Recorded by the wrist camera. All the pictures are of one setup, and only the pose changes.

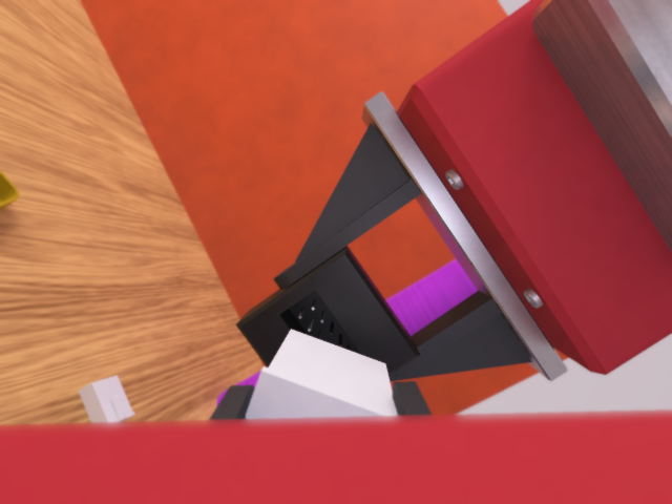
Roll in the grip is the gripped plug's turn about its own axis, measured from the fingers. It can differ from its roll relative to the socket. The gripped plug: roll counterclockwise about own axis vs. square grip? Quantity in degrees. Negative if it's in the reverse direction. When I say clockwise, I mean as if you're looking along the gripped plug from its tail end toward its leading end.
-21
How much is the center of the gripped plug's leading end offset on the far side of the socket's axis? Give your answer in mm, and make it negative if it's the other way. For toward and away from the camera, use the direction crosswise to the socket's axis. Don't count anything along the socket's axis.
3.1
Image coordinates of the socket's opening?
(324, 340)

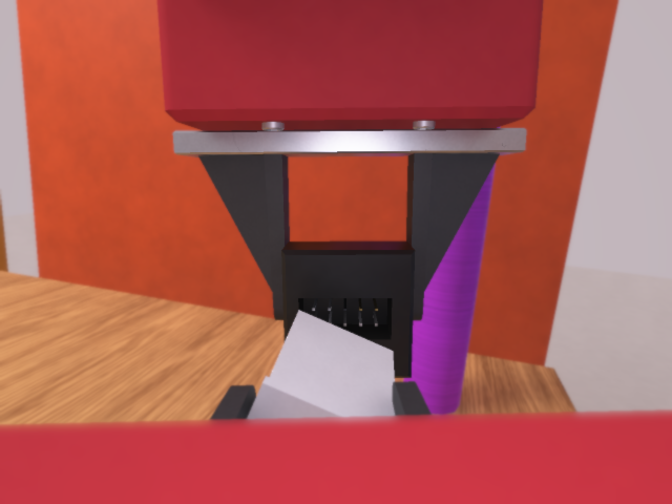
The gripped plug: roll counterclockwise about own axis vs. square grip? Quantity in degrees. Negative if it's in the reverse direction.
-25
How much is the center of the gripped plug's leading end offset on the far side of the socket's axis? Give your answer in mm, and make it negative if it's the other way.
3.0
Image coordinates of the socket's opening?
(345, 319)
